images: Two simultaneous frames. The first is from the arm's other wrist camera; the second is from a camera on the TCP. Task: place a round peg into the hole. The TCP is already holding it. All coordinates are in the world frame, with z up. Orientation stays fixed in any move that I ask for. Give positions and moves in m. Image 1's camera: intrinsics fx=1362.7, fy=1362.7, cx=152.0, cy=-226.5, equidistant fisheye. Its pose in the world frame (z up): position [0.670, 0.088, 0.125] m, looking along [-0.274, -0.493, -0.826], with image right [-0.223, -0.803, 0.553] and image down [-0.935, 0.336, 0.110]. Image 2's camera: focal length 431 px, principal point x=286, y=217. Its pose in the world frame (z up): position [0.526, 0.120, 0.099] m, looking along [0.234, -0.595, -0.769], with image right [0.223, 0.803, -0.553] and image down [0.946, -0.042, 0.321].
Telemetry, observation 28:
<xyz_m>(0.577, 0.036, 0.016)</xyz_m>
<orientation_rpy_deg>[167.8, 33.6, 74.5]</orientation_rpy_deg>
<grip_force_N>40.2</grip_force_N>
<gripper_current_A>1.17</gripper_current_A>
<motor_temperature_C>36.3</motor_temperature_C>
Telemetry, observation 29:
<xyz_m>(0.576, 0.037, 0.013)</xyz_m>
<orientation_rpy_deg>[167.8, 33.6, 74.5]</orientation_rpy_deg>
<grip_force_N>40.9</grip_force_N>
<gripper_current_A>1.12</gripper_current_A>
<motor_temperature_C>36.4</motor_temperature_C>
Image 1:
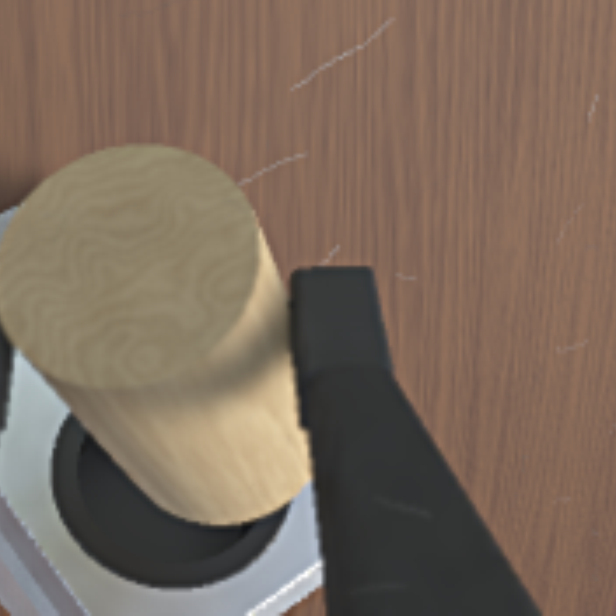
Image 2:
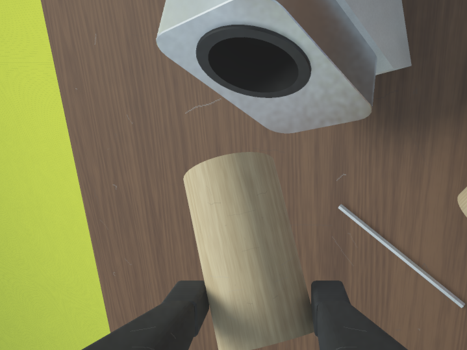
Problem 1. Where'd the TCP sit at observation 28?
(0.577, 0.036, 0.016)
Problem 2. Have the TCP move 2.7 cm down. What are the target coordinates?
(0.576, 0.037, -0.014)
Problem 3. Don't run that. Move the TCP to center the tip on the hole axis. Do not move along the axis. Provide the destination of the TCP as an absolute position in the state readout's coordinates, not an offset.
(0.578, 0.035, 0.010)
